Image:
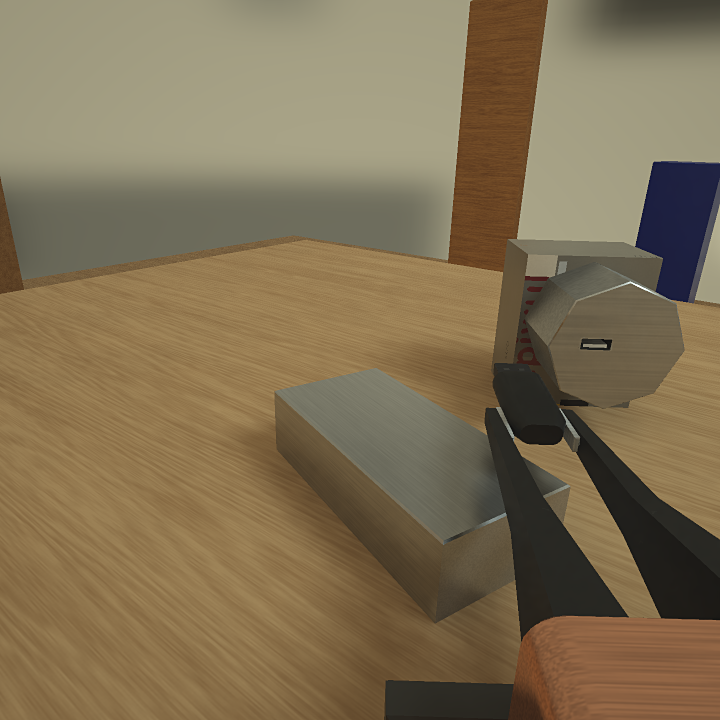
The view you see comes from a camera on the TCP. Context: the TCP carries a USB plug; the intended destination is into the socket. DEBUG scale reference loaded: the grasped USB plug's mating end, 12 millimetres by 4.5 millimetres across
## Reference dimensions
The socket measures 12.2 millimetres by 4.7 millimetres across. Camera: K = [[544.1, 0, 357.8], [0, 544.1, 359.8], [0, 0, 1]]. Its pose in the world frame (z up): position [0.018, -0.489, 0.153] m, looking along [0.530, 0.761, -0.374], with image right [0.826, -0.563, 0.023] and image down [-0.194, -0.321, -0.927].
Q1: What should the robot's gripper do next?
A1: Swing the USB plug's rear end 2° right, pivoting on its tip. Move the USB plug 40.4 mm right. Then push it straight in.

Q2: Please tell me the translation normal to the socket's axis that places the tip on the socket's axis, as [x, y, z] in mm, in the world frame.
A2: [32.7, -23.7, 1.3]

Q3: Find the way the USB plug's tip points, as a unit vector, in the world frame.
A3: [0.62, 0.78, 0.01]
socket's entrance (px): (596, 344)
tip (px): (510, 368)
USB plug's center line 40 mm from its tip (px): (535, 422)
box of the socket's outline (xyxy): [579, 338, 612, 350]
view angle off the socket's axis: 29°
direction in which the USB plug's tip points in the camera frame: [0.07, -0.38, 0.92]
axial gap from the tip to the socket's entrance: 25.8 mm
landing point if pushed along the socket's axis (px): (495, 344)
